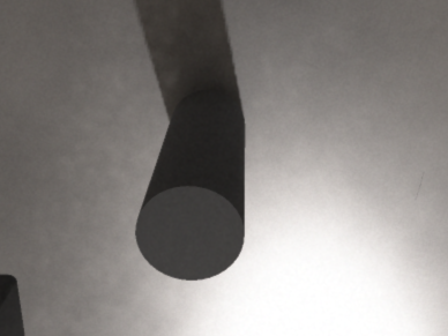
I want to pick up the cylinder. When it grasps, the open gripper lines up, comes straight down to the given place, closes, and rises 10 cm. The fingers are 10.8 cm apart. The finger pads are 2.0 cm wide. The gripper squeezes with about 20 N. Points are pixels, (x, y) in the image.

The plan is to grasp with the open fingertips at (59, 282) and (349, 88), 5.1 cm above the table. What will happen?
It's held firmly, and lifts cleanly.
